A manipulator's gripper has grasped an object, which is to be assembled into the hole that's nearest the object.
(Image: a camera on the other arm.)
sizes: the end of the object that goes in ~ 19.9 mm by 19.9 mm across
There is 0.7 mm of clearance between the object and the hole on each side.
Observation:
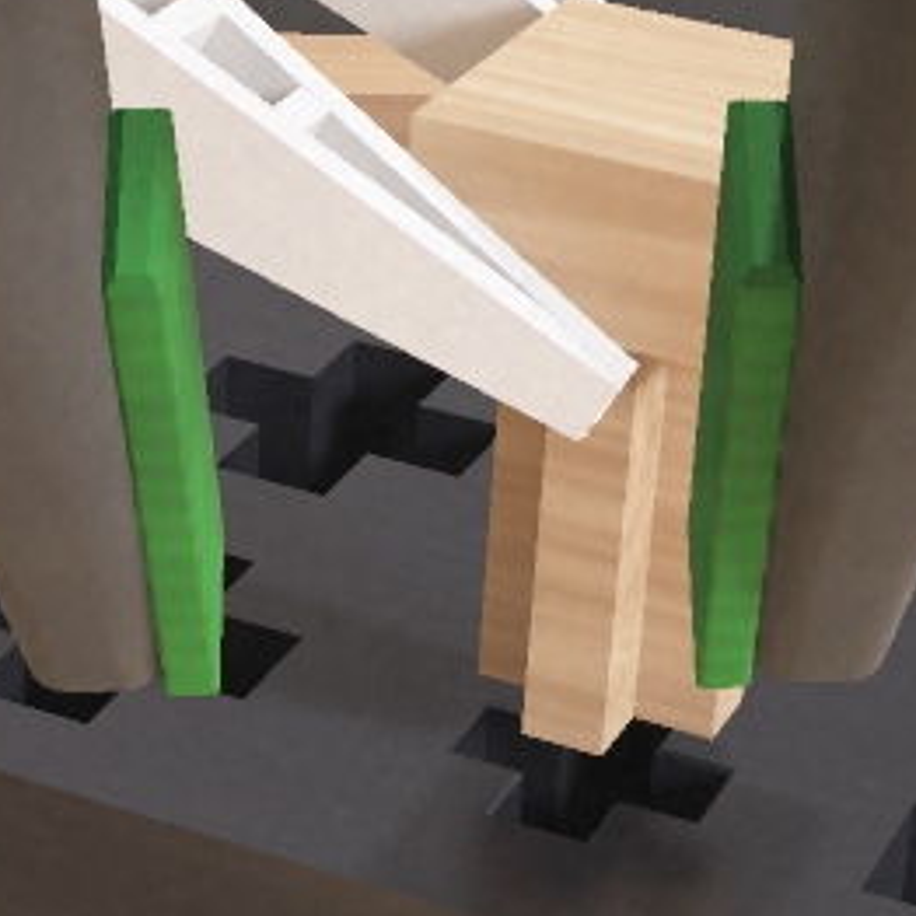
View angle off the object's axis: 60°
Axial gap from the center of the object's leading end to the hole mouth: 7.2 mm
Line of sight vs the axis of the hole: 57°
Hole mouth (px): [589, 759]
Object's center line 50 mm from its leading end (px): [665, 95]
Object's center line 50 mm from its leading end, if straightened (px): [659, 101]
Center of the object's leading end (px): [609, 687]
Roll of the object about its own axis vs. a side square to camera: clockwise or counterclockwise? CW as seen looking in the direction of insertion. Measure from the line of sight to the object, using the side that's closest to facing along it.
Clockwise
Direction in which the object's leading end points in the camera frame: [-0.06, 0.88, 0.47]
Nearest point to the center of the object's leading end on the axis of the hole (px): [595, 683]
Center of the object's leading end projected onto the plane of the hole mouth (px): [602, 763]
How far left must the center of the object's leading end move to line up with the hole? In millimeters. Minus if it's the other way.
1.1
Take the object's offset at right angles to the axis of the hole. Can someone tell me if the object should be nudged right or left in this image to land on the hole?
It should be nudged left.
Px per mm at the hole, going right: 12.5
